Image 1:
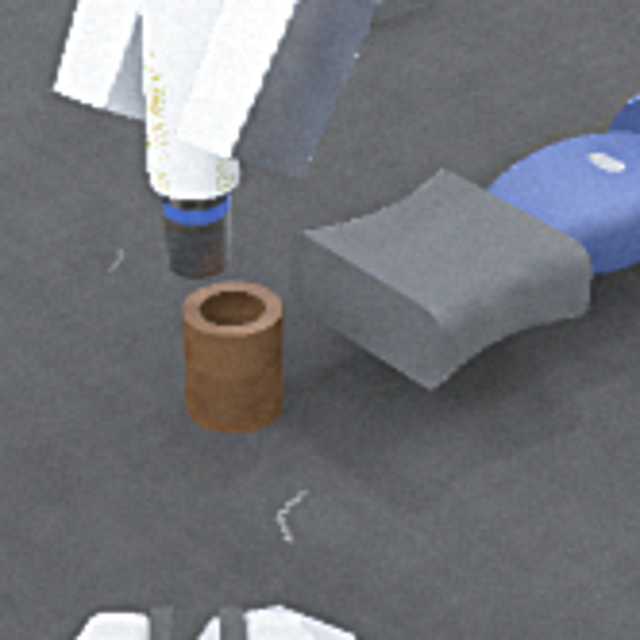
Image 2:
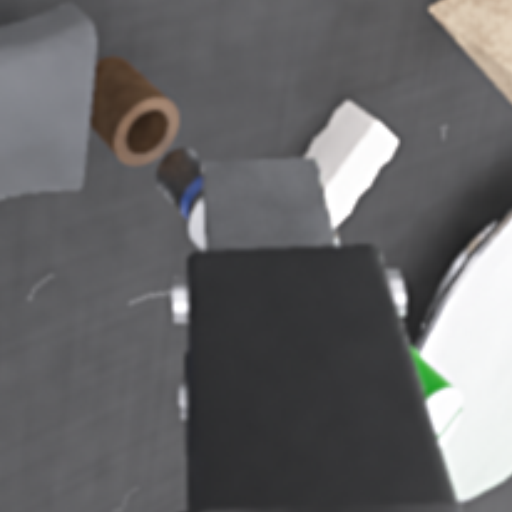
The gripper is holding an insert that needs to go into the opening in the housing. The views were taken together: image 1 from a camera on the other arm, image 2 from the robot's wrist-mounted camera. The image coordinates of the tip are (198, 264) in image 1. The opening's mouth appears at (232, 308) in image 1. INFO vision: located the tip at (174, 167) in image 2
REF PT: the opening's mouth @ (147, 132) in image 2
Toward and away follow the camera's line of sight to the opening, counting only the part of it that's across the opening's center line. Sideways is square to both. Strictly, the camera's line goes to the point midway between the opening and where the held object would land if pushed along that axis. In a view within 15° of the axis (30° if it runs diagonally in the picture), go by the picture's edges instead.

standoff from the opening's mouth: 6.0 mm
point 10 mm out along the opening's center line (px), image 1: (230, 244)
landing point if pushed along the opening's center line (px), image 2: (156, 149)
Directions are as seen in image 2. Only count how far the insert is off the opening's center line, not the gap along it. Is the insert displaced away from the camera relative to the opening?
Yes
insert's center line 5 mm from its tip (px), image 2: (190, 184)
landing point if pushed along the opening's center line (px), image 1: (199, 301)
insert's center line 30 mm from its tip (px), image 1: (190, 61)
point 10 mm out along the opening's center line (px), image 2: (178, 163)
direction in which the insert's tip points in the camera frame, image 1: [0.02, 0.85, 0.53]
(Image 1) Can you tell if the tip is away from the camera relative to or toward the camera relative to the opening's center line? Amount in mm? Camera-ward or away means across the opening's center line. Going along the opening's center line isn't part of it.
away, 1.9 mm
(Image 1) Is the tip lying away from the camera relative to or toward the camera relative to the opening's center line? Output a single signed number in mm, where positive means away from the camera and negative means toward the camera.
1.9
